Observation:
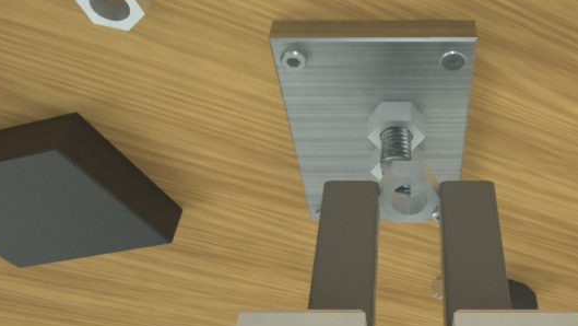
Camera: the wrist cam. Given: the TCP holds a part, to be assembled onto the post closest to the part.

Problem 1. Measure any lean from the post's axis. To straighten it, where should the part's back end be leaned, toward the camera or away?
It should be leaned away from the camera.
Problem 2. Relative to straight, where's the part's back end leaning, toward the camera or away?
It's leaning toward the camera.
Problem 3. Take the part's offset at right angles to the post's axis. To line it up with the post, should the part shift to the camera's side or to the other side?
the camera's side
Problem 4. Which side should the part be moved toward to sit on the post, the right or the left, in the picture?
left
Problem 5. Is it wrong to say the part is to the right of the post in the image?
No
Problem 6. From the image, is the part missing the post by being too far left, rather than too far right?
No
